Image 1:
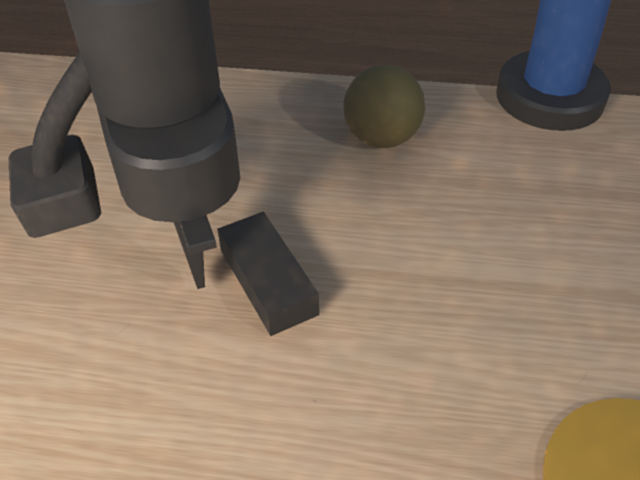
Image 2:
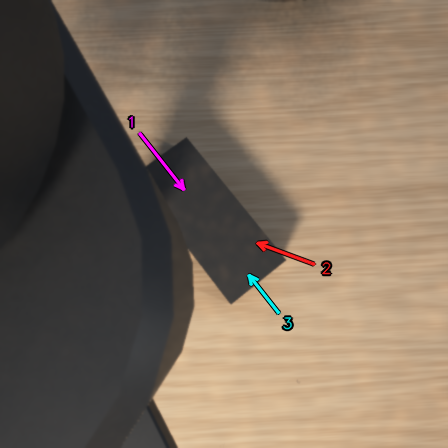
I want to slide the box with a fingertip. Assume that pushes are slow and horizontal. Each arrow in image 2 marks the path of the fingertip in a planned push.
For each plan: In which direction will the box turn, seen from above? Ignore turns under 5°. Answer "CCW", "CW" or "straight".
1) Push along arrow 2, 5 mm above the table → CW
